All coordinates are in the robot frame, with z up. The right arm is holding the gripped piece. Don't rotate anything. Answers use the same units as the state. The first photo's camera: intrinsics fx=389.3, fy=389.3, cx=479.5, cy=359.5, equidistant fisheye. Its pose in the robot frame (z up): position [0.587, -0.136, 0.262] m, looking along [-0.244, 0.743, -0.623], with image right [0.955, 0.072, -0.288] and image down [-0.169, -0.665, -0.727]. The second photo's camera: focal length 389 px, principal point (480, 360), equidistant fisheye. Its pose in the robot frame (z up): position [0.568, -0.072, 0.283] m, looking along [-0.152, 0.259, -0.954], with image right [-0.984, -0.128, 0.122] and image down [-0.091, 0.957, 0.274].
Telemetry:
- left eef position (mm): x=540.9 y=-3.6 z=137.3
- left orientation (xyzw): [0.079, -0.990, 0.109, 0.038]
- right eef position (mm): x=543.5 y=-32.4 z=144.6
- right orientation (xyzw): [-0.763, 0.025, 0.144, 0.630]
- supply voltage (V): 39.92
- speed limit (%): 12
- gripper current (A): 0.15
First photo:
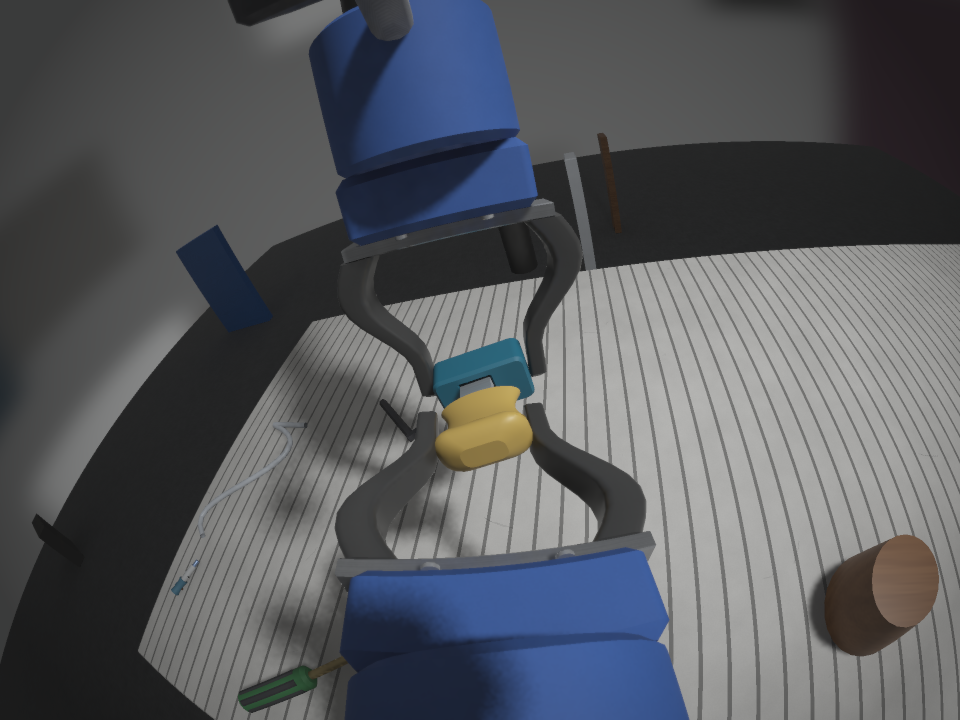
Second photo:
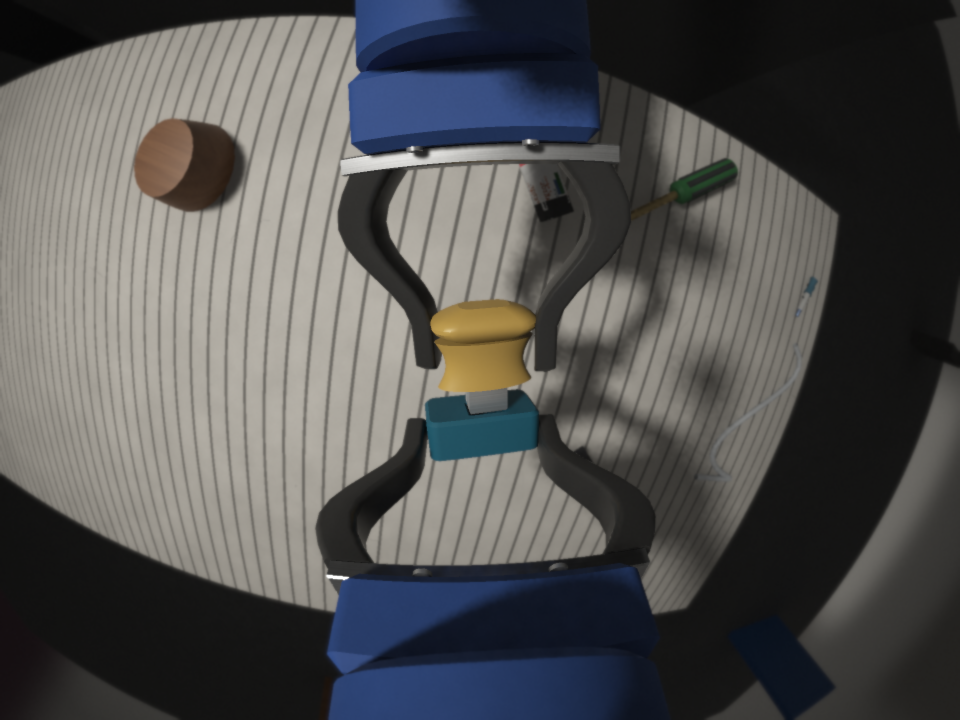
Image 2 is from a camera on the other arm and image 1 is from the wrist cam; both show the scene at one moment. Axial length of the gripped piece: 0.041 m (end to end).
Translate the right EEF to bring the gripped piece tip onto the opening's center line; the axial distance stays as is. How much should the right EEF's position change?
x=-0.2 y=0.0 z=0.0
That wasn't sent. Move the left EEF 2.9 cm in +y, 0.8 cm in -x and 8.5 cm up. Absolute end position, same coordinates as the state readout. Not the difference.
x=532.9 y=25.4 z=222.3
